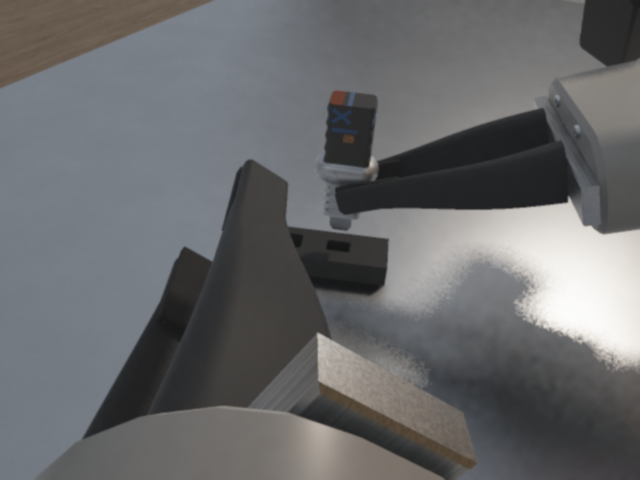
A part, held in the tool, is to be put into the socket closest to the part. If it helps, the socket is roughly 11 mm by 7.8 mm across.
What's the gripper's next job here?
Swing the part's upper end 2.8° to the far side, pivoting on its leading end. Then slide it straight in.
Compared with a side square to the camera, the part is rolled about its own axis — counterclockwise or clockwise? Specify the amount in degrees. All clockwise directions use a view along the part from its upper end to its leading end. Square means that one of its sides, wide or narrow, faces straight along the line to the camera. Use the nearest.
clockwise, 3.2°
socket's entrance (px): (338, 245)
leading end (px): (340, 227)
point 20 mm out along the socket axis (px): (341, 210)
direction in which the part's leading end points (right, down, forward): [-0.06, 0.79, 0.61]
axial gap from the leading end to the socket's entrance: 1.1 cm
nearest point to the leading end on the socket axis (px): (340, 226)
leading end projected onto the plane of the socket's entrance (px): (338, 246)
